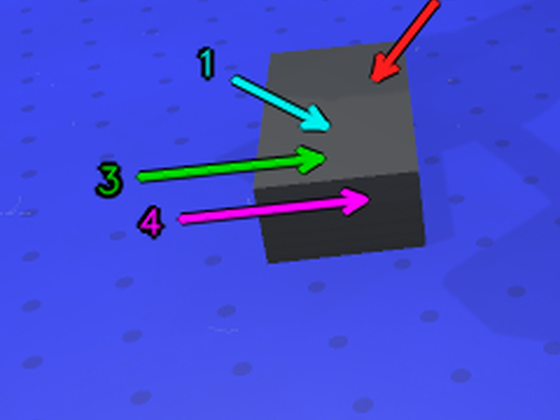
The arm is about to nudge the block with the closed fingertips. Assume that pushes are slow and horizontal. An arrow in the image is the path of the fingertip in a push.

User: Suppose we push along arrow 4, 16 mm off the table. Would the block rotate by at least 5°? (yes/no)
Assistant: yes
